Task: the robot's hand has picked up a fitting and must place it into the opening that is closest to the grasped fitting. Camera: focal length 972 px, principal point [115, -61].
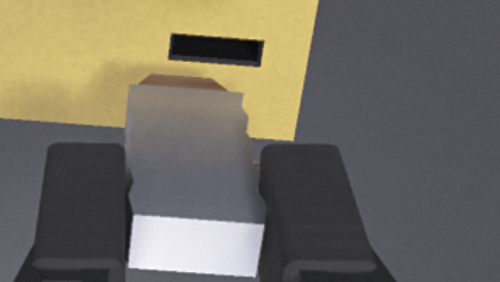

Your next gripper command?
Move the fitting 4.7 mm to the right. Then guide it straight in.

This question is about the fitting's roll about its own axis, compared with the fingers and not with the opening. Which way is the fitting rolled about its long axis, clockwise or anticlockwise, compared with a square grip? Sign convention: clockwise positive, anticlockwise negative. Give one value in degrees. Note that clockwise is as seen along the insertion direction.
5
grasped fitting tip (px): [180, 82]
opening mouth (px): [215, 50]
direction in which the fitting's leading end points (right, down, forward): [0.02, -0.38, 0.92]

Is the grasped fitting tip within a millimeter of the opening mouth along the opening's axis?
no
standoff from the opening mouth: 6.2 mm
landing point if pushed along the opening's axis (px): [178, 56]
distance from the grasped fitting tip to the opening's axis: 4.7 mm
